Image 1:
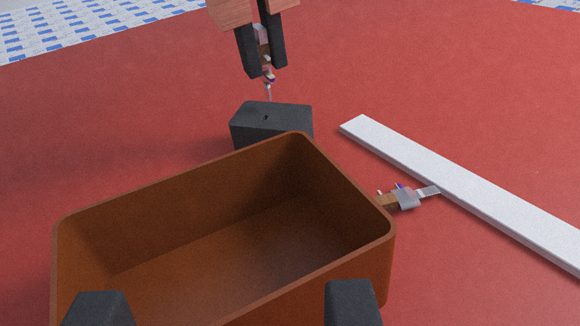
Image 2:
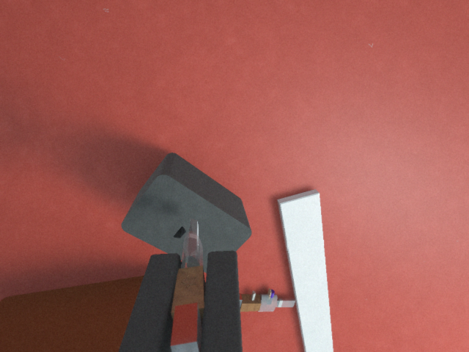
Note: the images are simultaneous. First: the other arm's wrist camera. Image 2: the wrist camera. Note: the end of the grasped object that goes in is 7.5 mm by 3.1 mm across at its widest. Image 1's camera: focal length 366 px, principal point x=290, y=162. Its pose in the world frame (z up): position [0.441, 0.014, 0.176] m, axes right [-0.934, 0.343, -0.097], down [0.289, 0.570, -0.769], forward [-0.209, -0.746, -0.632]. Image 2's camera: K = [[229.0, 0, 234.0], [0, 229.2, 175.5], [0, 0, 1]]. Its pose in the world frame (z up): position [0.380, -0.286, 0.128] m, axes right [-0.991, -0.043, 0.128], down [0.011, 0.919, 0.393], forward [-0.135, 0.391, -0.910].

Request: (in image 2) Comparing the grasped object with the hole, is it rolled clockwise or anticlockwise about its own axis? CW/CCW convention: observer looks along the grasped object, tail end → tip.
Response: Anticlockwise

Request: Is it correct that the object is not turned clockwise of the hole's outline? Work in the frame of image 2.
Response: Yes

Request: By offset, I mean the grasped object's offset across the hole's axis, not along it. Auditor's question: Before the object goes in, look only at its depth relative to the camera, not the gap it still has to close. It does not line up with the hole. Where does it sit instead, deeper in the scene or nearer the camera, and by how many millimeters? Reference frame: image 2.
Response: Nearer the camera, 11.1 mm

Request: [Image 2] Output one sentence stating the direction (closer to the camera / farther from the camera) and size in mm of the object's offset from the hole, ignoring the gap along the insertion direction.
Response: The object is 11.1 mm closer to the camera.
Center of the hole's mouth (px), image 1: x=265, y=117
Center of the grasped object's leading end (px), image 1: x=269, y=99
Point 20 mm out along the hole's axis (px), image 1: x=261, y=93
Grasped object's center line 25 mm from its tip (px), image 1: x=264, y=68
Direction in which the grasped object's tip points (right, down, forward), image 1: [0.10, 0.77, 0.63]
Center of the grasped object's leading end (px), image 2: x=194, y=224
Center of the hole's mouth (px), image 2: x=180, y=233
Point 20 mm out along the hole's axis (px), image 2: x=175, y=263
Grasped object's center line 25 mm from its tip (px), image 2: x=192, y=266
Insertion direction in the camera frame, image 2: [-0.13, -0.39, 0.91]
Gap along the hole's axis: 8.1 mm
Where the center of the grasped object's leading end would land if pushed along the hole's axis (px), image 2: x=195, y=215
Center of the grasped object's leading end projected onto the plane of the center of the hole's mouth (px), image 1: x=270, y=108
